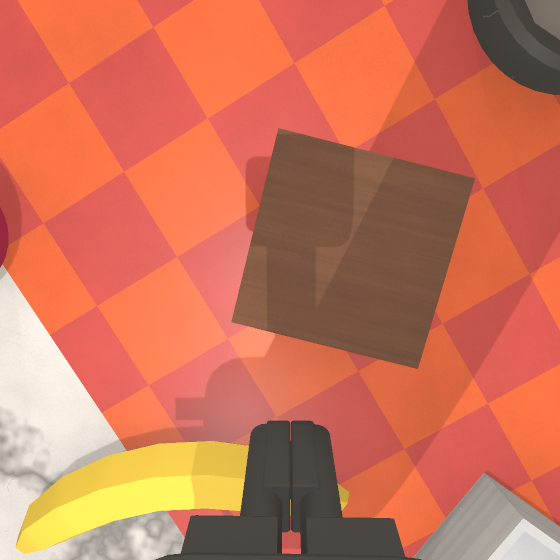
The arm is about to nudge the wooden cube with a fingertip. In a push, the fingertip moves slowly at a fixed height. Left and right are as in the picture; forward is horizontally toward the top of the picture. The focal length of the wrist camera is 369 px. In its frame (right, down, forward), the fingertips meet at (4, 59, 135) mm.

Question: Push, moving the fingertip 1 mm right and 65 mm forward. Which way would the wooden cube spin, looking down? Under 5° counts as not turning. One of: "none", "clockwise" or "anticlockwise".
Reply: clockwise
